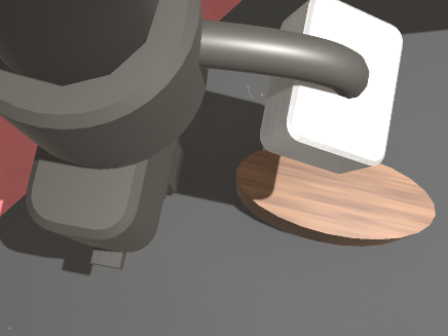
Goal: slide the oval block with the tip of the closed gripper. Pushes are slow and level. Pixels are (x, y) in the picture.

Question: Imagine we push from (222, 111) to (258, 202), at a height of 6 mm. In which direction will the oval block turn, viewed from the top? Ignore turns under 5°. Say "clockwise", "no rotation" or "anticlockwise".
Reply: anticlockwise
